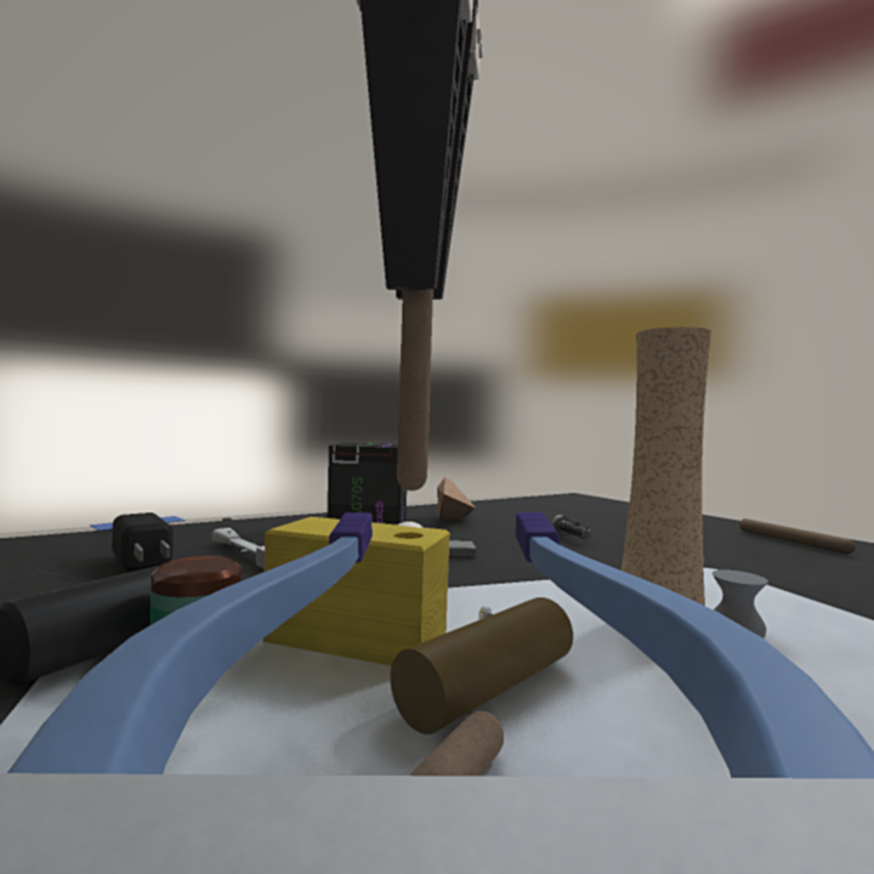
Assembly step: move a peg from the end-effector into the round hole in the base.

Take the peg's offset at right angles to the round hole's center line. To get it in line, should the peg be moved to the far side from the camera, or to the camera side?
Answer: To the far side from the camera, 4 mm.

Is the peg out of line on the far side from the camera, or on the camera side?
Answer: On the camera side, 4 mm.
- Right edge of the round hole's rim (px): [422, 535]
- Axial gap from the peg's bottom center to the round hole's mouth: 0.018 m
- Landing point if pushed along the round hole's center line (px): [410, 537]

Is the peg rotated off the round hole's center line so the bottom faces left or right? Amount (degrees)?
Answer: 0°
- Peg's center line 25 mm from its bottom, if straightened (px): [413, 424]
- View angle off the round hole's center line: 77°
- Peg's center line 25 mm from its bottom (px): [413, 424]
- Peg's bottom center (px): [411, 490]
